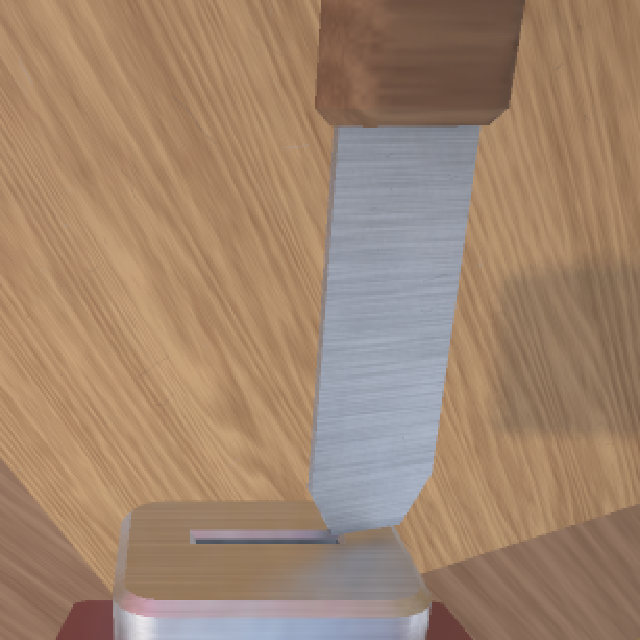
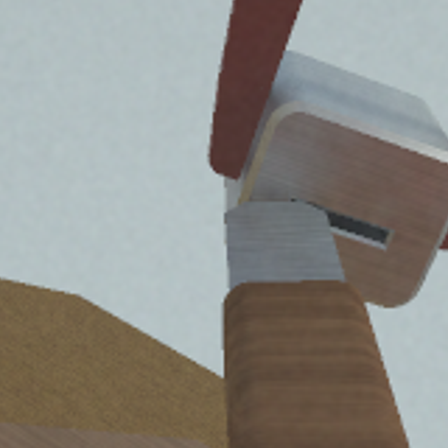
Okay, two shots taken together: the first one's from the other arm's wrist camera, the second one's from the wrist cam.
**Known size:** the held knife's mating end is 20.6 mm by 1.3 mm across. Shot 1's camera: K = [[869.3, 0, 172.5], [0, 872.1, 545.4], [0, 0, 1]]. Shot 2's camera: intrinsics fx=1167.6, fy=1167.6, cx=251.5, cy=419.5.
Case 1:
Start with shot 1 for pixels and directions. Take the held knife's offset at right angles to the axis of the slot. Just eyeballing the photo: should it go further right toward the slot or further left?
It should go further left.

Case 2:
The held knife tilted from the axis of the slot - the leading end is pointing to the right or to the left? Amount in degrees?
0.0°

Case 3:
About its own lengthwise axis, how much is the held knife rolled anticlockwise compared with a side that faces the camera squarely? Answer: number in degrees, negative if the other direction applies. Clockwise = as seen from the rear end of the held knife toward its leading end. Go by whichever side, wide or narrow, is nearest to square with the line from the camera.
33.5

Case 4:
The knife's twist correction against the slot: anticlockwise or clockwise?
The twist correction is clockwise.

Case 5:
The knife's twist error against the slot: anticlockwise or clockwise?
The twist error is anticlockwise.
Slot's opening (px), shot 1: [267, 537]
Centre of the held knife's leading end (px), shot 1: [365, 529]
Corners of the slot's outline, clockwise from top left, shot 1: [195, 533], [337, 533], [340, 541], [195, 541]
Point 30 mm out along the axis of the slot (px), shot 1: [277, 343]
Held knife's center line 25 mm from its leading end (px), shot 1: [382, 369]
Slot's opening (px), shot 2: [339, 223]
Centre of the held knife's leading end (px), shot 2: [272, 202]
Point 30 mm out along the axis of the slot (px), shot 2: [354, 279]
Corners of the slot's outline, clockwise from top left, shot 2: [292, 200], [390, 233], [384, 245], [287, 213]
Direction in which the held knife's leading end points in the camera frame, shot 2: [-0.04, -0.50, 0.87]
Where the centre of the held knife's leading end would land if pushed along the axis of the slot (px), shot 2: [272, 200]
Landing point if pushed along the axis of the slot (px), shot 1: [364, 537]
